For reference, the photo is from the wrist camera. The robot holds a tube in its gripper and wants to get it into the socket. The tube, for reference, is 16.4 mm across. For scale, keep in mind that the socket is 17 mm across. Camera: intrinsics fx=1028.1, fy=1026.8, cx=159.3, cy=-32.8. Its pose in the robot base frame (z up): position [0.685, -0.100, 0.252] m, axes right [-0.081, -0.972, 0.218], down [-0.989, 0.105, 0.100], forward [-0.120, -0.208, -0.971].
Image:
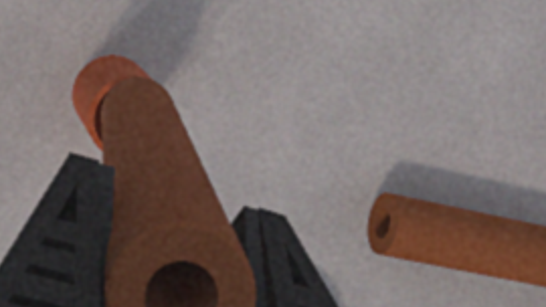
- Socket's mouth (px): [130, 118]
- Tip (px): [138, 113]
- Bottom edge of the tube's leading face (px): [138, 150]
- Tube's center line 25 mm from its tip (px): [143, 135]
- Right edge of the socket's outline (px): [166, 116]
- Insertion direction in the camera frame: [-0.22, -0.10, 0.97]
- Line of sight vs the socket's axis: 18 deg
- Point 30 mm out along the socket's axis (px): [159, 154]
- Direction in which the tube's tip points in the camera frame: [-0.06, -0.03, 1.00]
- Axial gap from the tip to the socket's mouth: 6.7 mm
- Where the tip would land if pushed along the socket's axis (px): [132, 106]
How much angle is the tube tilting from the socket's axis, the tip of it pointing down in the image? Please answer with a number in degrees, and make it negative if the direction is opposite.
4
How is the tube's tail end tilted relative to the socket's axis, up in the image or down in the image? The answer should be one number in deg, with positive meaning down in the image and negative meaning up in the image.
-4
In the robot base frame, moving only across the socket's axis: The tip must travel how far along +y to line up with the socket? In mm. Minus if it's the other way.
0.7
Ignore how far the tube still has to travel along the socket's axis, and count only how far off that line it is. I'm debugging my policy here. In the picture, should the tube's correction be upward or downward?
Downward
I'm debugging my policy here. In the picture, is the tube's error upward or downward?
Upward
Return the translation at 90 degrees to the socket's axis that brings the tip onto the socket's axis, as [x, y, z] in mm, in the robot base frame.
[-2.7, 0.7, 0.0]
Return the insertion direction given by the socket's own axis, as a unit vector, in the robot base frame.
[0.00, 0.00, -1.00]
